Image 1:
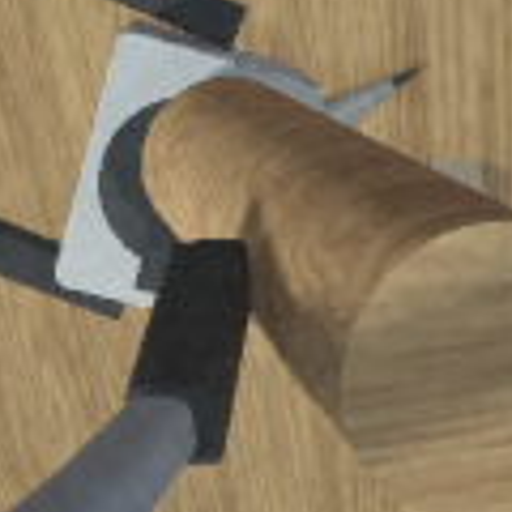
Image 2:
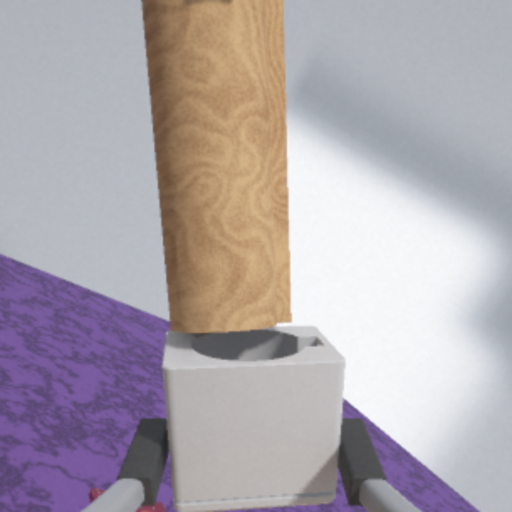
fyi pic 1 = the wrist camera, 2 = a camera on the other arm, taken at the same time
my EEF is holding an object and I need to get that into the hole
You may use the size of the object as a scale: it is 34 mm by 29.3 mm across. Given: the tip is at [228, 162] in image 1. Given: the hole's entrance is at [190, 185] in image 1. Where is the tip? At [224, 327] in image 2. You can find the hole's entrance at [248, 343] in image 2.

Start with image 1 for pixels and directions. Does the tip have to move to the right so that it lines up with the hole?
No
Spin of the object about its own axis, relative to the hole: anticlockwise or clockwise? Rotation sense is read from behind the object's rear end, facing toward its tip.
Anticlockwise
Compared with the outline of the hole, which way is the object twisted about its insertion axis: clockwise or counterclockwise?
It's twisted counterclockwise.
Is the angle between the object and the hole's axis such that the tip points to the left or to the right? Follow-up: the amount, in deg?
10° left
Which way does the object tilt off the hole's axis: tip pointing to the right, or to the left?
Left
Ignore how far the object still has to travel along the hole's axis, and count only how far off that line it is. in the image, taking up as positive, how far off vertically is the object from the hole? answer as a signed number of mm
+4.4 mm
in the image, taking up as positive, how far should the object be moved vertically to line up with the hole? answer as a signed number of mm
-4.4 mm
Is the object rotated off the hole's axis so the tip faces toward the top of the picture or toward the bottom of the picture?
Up
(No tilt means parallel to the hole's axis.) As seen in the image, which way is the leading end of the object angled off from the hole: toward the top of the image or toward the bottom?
top
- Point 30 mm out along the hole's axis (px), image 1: [192, 218]
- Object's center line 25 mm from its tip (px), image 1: [263, 190]
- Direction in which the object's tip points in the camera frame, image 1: [-0.35, -0.24, 0.91]
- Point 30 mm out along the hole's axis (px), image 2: [247, 225]
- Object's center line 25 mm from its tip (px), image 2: [218, 231]
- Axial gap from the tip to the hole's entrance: 3.5 mm
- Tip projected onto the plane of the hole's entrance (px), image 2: [224, 339]
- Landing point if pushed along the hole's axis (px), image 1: [228, 159]
